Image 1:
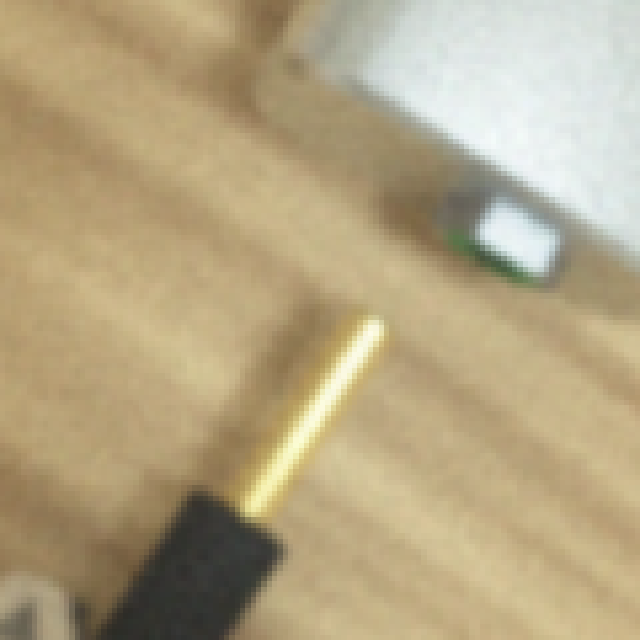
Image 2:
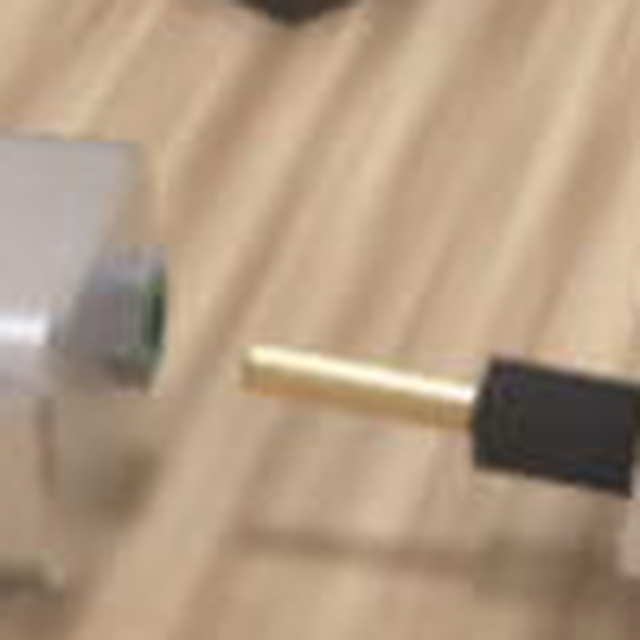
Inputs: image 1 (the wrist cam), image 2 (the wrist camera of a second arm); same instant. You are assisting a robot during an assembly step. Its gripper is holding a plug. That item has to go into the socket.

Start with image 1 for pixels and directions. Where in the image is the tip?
(378, 315)

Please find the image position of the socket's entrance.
(491, 259)

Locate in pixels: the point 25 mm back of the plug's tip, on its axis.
(189, 595)

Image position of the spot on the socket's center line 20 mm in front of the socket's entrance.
(362, 492)

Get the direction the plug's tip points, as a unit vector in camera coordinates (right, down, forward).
[0.55, -0.82, -0.15]

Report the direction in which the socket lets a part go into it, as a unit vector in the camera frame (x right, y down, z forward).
[0.49, -0.87, -0.08]

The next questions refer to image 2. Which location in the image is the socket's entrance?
(156, 320)

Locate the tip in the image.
(246, 365)

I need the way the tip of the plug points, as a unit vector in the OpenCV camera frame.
[-0.97, -0.18, 0.18]

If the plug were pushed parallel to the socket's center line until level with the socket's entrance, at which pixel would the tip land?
(141, 357)

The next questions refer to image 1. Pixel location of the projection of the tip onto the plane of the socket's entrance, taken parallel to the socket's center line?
(430, 222)

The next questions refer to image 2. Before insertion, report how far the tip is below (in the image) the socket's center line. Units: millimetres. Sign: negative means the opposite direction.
3

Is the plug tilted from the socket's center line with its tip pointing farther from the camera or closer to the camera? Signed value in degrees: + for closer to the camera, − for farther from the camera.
-0.9

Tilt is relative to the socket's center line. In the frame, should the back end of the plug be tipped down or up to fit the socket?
up

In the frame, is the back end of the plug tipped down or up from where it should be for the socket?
down

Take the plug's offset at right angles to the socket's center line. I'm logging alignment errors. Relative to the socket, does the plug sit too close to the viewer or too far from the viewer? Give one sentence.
It sits too close to the viewer.

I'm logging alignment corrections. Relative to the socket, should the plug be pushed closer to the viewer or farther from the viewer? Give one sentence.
It should be pushed farther from the viewer.

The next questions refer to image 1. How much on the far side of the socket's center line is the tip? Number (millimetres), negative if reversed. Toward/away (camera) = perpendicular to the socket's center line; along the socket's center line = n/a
-1

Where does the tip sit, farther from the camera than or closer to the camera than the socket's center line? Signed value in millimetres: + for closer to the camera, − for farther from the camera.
1
